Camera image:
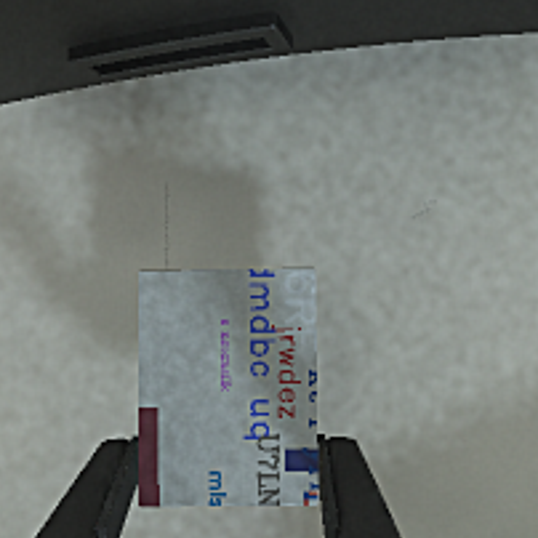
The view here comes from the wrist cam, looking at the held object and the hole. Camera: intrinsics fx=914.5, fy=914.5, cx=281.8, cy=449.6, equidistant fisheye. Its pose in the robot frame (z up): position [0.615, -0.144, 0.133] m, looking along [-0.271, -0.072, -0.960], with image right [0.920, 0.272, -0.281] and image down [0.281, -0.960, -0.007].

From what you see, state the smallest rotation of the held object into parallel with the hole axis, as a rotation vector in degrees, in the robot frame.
[0, 0, 0]

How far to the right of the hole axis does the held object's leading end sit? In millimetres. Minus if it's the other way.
+7

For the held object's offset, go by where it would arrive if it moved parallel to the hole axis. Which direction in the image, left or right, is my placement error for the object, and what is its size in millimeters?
Right, 7 mm

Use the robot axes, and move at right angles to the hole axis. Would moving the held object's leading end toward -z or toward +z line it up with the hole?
+z

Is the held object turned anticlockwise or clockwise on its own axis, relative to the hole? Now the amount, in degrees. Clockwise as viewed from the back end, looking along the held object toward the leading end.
clockwise, 17 degrees

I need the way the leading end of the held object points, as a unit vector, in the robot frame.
[-0.29, 0.96, 0.00]

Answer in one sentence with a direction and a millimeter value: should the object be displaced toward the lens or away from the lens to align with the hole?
It should be displaced 5 mm toward the lens.

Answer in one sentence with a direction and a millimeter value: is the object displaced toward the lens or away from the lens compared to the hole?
It is displaced 5 mm away from the lens.

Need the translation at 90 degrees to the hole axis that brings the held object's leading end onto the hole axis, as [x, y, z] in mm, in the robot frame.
[-4.5, -1.4, 7.1]
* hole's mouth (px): x=178, y=57
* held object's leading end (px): x=226, y=270
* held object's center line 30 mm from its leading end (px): x=228, y=491
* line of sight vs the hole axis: 65 degrees
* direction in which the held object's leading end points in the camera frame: [-0.01, -1.00, 0.01]
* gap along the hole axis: 30 mm
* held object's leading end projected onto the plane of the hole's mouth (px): x=227, y=71
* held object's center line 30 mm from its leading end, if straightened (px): x=228, y=491
